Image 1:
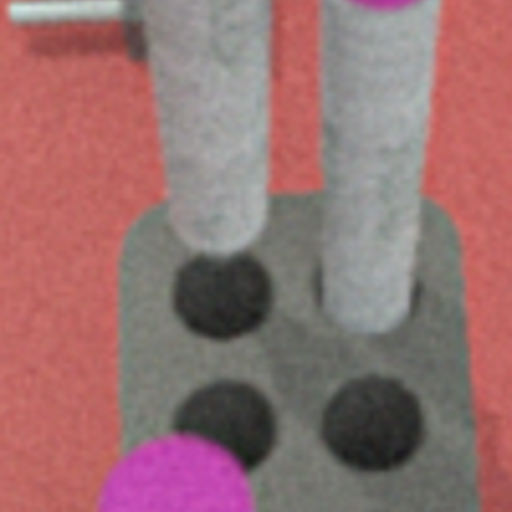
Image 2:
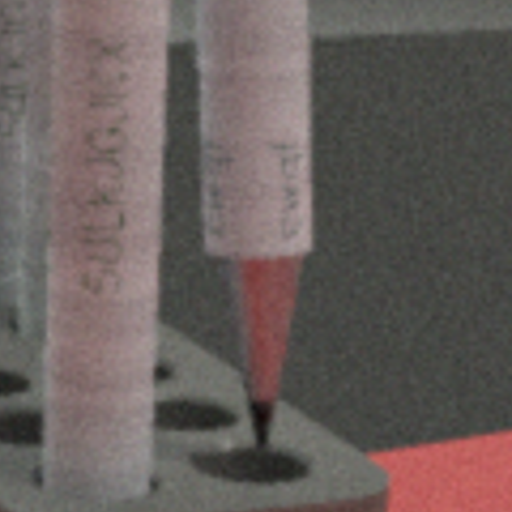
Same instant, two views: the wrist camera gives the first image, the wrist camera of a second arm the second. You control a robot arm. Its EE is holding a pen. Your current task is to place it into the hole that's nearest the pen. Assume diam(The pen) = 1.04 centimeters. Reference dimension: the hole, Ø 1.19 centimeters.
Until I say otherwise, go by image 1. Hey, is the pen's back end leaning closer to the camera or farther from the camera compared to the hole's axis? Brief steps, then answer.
If it were straight, the pen would be seen about 25° from end-on
It's seen about 19° from end-on
Its back end leans 25 - 19 = 6° closer to the camera, so its lower end points farther from the camera
So: closer

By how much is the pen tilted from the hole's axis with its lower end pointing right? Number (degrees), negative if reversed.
-1

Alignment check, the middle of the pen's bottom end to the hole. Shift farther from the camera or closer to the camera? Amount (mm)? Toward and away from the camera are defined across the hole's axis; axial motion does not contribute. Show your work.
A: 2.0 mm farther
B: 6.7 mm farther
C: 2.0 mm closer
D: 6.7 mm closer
Image 1: lower end at (221, 267), hole at (222, 291)
Image 2: lower end at (262, 445), hole at (252, 462)
Let g be the gap along the axis, d the offset away from image 1's camera, and s the offset to the right in image 1
s ≈ 0.2 mm
In image 1 it looks 2.8 mm out along the axis: 0.41 g + 0.91 d = 2.8
In image 2 it looks 1.7 mm out along the axis: 0.95 g - 0.27 d - 0.17 s = 1.7
Solving: g = 2.4 mm, d = 2.0 mm
So: C
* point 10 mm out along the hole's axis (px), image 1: (218, 255)
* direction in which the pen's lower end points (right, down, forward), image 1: [0.00, 0.17, 0.99]
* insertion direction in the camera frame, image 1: [0.04, 0.26, 0.96]
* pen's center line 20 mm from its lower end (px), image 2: (257, 245)
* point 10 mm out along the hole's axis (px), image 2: (257, 366)
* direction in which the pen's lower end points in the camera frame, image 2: [0.00, 0.95, 0.32]
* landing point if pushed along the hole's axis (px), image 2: (260, 468)
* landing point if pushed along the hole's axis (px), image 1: (222, 275)

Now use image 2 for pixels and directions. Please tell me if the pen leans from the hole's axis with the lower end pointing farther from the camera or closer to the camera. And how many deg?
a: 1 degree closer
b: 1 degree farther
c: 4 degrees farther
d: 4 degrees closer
d

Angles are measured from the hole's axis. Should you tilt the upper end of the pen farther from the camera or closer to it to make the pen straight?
closer

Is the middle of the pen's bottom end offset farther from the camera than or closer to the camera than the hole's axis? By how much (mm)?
1.8 mm closer

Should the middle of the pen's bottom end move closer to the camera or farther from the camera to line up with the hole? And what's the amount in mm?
1.8 mm farther
